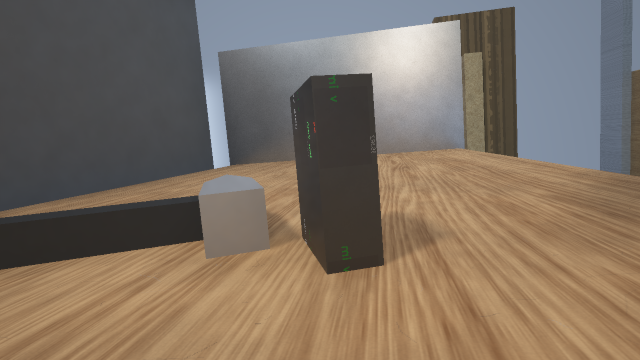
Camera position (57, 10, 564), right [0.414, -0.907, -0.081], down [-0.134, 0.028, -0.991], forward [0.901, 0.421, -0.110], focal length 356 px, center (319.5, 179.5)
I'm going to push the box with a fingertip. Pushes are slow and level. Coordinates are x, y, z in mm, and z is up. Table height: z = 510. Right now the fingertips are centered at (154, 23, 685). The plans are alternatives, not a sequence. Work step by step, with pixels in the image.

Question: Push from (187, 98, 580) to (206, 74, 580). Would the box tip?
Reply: Center of mass: (330, 170)
Path: (256, 107) to (325, 103)
The push is 70 mm up, and the edge of the base is 13 mm past the center of mass.
Tipping takes table friction over about 0.2, and most tables have more.
Answer: Yes

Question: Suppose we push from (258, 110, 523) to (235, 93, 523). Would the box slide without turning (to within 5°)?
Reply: Center of mass: (330, 170)
Path: (313, 204) to (323, 212)
The line of the push goes through the center of mass.
That leaves almost no lever to turn it.
Answer: Yes.
